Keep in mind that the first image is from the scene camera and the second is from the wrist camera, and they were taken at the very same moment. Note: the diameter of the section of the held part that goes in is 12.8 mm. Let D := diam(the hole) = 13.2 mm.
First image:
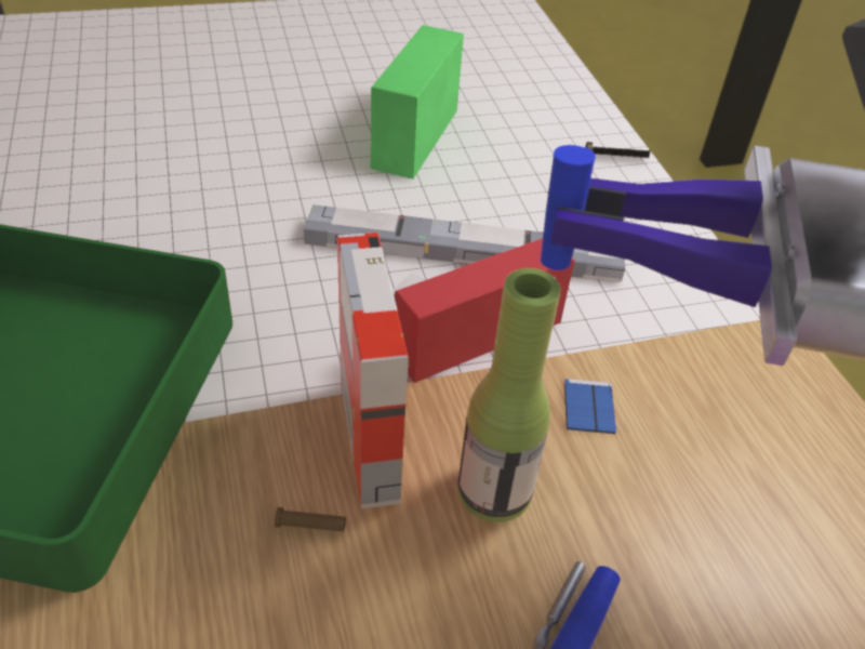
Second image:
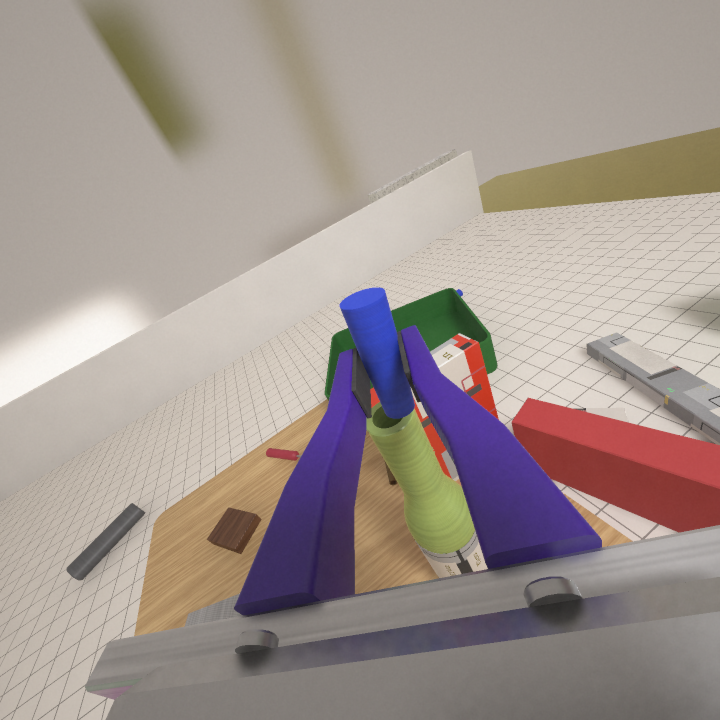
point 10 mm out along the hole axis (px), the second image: (378, 396)
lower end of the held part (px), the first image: (555, 261)
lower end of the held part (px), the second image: (399, 407)
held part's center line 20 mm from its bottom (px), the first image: (564, 212)
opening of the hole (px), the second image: (388, 414)
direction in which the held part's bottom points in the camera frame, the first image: [-0.06, 0.77, 0.63]
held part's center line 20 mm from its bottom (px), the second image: (383, 360)
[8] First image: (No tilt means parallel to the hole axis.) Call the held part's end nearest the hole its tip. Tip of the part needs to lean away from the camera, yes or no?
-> Yes
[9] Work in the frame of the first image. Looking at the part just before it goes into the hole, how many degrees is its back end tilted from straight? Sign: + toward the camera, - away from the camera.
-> -5°
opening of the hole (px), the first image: (532, 285)
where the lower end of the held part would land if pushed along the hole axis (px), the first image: (552, 277)
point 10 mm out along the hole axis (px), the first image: (536, 264)
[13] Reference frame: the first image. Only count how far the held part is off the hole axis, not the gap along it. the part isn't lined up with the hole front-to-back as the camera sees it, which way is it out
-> back, away from the camera
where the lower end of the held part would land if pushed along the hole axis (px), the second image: (406, 421)
